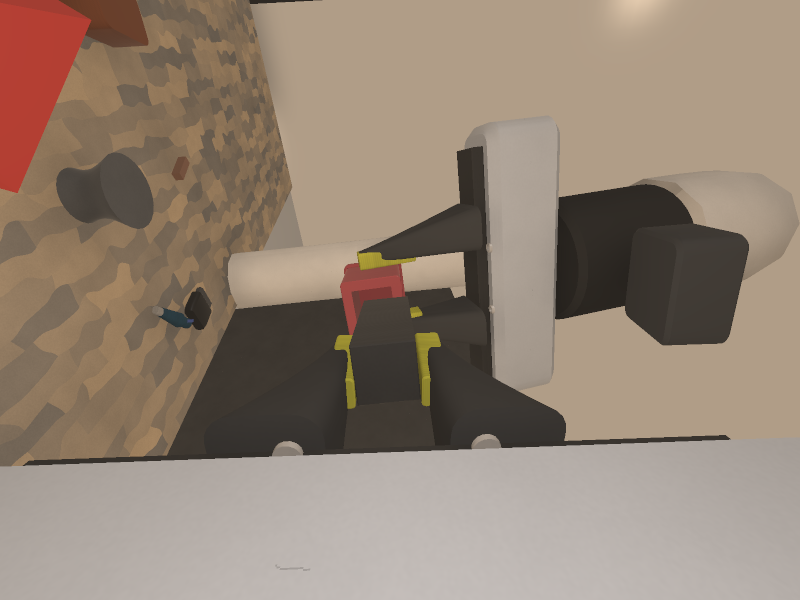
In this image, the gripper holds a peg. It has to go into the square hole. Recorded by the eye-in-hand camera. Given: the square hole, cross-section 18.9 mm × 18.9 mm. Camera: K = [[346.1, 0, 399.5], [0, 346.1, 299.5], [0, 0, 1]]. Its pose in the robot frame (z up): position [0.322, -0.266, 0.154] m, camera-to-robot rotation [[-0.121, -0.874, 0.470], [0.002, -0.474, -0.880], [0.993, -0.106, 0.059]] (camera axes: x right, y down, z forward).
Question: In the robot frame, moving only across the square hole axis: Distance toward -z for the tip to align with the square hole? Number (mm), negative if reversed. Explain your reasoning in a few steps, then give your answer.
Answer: Move to the right ≈ -6.5 mm, along [-0.13, -0.06, 0.99]
Move away from the viewer ≈ 1.8 mm, along [-0.66, -0.74, -0.13]
z: -6.5 × 0.99 + 1.8 × -0.13 = -6.7 mm
Answer: 6.7
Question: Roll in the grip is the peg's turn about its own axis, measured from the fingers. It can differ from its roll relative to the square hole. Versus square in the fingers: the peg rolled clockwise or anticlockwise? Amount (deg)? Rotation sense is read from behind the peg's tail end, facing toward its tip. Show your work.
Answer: Across its tip, its midline runs from (366, 321) to (409, 316)
Square in the fingers, that would run from (366, 319) to (409, 318)
So it's rolled about 5° anticlockwise
Answer: Anticlockwise, 5 degrees
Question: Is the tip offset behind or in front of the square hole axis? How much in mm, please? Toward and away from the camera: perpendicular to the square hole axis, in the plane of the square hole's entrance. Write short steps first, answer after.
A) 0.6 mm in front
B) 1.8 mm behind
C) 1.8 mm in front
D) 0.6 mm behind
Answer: Tip at (388, 318), square hole at (374, 307)
Gap along the axis ≈ 17.7 mm
Pushed straight in, it lands at (388, 304)
Its miss has a component of 3.5 px toward the viewer
Scale that way ≈ 1.96 px/mm
Offset = 3.5 / 1.96 = 1.8 mm
Answer: C
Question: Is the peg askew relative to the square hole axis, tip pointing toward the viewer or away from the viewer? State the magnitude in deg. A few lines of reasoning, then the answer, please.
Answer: Tip at (388, 318)
50 mm back along its center line: (386, 369)
If it were straight, that would be at (389, 385)
The difference has a component of 14.7 px toward the viewer
At about 2.98 px/mm, that's 14.7 / 2.98 = 4.9 mm
Its tail end leans asin(4.9 / 50) = 6° that way, so its tip points away from the viewer
Answer: Away, 6 degrees
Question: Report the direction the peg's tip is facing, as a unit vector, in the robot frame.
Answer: [0.67, -0.74, 0.06]
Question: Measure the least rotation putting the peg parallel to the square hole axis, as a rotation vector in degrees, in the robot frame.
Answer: [0, 1, 6]
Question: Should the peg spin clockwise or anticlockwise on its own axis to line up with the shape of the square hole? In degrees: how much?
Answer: Anticlockwise, 2 degrees
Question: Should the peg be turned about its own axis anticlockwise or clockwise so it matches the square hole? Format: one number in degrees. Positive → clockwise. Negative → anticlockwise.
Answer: -2
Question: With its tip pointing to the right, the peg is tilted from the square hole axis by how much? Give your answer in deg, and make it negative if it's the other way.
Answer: 1
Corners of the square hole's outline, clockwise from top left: (351, 291), (391, 286), (396, 322), (357, 327)
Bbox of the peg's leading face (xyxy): [364, 295, 411, 341]
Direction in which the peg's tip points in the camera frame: [-0.02, -0.24, 0.97]
